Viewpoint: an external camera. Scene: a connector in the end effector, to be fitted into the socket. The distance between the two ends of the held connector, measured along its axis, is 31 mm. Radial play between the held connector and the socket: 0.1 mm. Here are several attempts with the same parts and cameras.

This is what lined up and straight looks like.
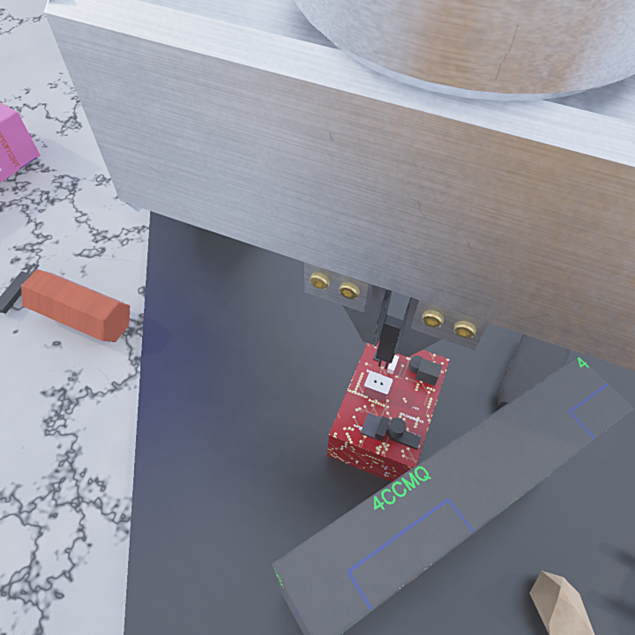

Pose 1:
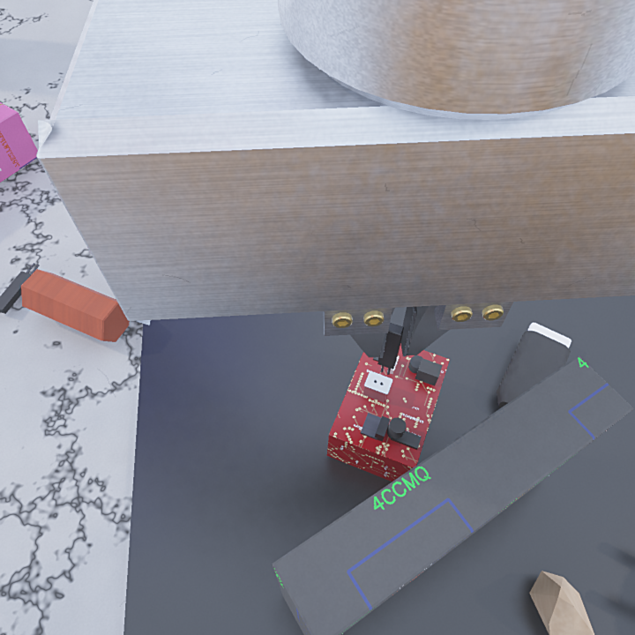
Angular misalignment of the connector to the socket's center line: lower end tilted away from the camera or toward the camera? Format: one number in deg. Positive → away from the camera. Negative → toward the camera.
0
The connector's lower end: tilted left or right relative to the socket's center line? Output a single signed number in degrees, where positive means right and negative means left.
2
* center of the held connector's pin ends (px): (385, 372)
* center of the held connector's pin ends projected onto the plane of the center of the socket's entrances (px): (382, 383)
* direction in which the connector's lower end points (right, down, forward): [0.01, 0.55, 0.83]

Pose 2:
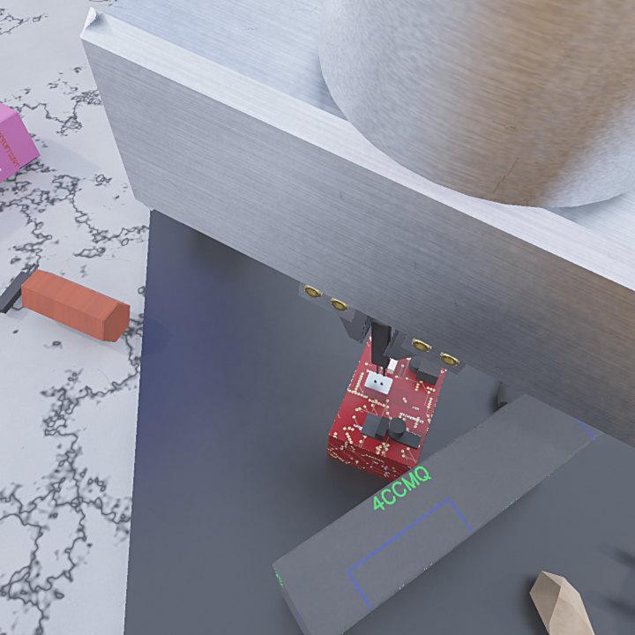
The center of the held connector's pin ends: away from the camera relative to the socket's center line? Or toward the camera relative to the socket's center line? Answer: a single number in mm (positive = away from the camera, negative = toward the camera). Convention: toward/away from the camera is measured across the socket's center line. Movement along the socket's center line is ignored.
1
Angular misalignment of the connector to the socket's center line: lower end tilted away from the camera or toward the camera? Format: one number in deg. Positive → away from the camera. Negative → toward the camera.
-7
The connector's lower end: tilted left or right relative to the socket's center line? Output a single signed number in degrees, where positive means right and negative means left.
8
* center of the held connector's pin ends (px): (380, 374)
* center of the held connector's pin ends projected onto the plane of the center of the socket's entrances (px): (379, 379)
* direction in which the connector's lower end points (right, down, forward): [0.08, 0.67, 0.74]

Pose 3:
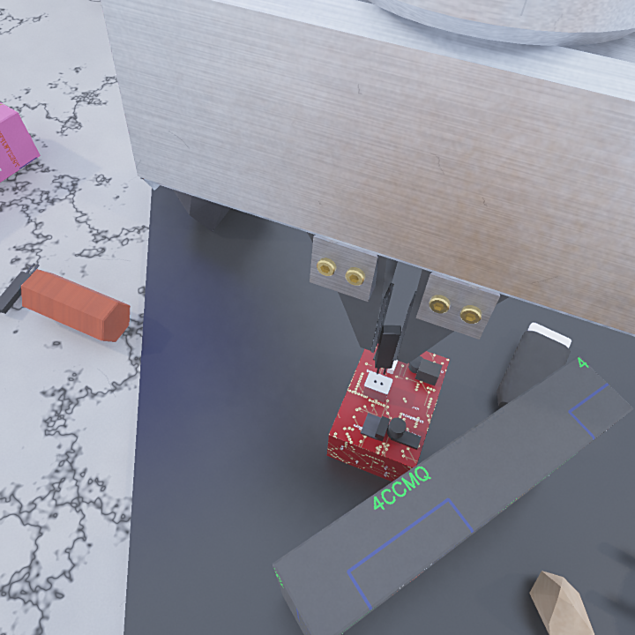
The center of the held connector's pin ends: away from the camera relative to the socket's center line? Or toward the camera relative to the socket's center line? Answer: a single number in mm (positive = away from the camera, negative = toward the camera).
-2
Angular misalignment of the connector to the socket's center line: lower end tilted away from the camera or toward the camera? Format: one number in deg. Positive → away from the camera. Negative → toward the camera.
0
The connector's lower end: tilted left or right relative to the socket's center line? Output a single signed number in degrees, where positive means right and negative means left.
0
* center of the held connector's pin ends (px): (380, 373)
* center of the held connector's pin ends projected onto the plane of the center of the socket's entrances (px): (377, 386)
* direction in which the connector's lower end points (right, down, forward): [-0.02, 0.54, 0.84]

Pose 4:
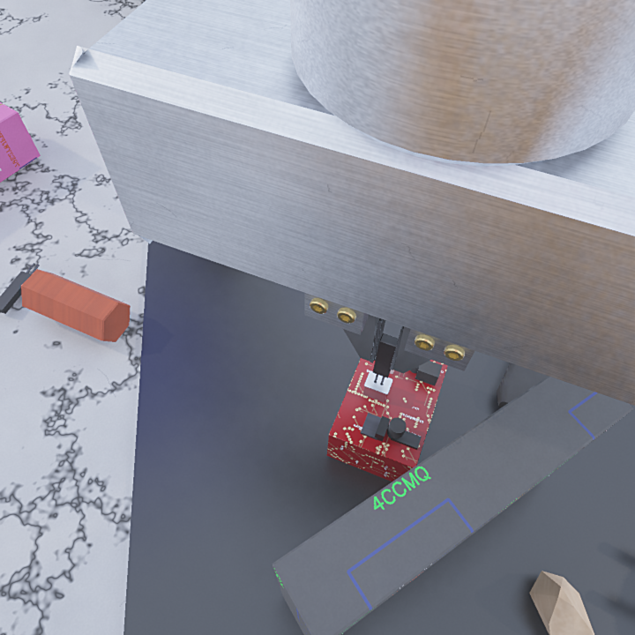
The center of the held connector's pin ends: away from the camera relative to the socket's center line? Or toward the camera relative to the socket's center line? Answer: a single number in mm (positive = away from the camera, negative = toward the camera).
0
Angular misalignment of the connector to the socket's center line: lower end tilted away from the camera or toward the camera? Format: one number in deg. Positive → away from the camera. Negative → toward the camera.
0
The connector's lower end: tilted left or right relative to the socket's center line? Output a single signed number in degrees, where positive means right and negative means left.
0
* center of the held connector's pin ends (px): (379, 380)
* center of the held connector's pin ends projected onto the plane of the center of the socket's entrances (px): (378, 382)
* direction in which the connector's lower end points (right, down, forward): [-0.02, 0.54, 0.84]

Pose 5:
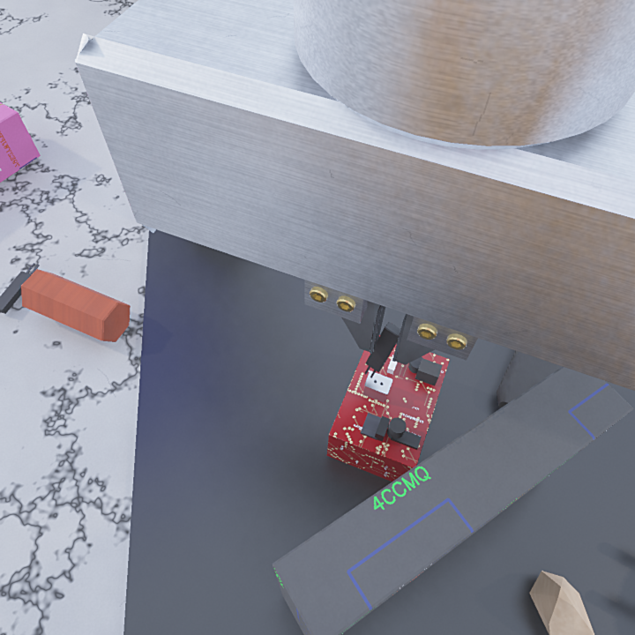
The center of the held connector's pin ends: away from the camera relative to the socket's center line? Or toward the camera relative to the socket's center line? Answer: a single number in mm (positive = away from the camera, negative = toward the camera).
1
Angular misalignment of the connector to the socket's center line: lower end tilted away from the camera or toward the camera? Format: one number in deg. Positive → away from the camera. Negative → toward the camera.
-7
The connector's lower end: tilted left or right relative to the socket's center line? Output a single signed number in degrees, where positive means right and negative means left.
-10
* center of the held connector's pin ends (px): (368, 375)
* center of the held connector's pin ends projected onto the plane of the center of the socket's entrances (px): (367, 378)
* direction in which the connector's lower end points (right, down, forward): [-0.22, 0.59, 0.78]

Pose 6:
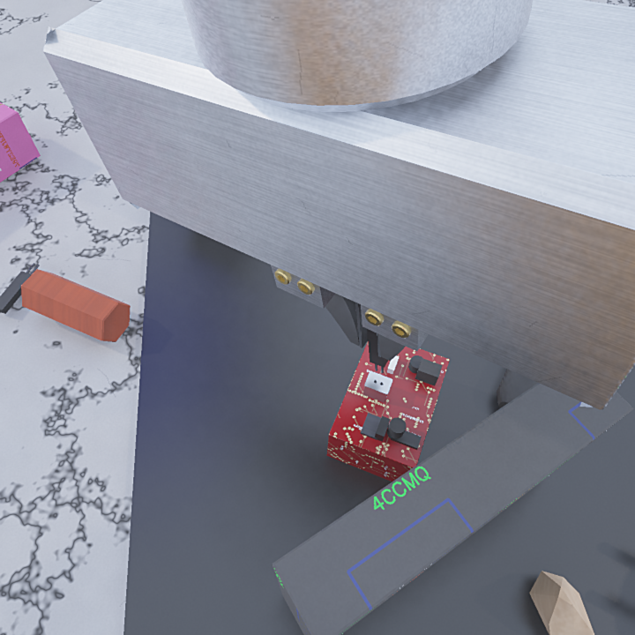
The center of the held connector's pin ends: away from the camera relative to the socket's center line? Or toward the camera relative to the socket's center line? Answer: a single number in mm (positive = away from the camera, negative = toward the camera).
3
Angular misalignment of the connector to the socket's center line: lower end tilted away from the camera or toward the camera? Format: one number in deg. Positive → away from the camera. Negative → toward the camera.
-1
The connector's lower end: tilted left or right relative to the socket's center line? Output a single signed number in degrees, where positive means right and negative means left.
8
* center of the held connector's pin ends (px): (379, 371)
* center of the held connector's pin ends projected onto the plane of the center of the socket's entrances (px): (378, 376)
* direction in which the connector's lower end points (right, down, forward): [0.11, 0.58, 0.80]
